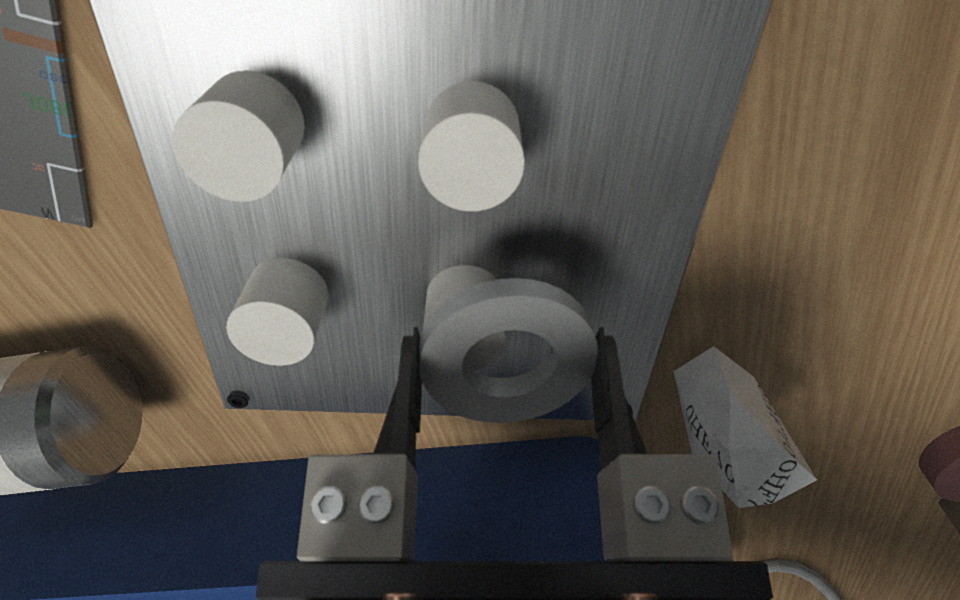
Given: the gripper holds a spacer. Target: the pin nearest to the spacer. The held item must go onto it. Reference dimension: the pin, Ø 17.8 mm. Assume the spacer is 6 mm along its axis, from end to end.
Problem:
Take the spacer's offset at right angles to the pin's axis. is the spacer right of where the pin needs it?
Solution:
yes
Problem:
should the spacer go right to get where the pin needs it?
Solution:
no
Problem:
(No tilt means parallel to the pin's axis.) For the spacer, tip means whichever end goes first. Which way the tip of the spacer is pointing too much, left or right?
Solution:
It points too much to the left.
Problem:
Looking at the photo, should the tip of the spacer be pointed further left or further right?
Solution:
It should be pointed further right.
